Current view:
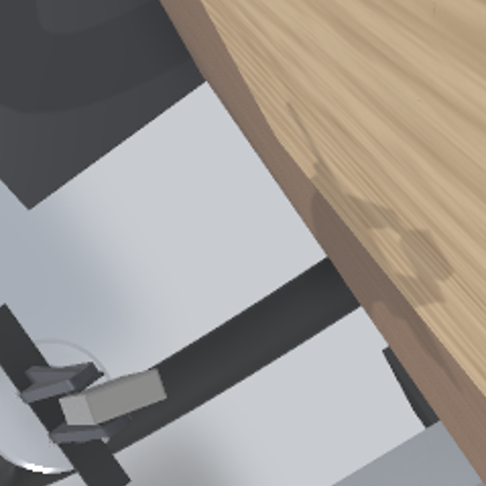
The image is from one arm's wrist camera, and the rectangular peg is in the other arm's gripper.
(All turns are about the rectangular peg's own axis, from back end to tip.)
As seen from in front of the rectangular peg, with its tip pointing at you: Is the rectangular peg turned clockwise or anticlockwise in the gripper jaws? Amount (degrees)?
16° clockwise
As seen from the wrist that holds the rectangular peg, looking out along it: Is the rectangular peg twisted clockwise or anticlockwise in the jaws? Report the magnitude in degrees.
16° anticlockwise
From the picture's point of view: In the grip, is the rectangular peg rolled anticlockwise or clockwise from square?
Clockwise
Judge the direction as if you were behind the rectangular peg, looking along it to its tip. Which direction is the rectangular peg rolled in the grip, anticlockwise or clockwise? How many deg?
16° anticlockwise
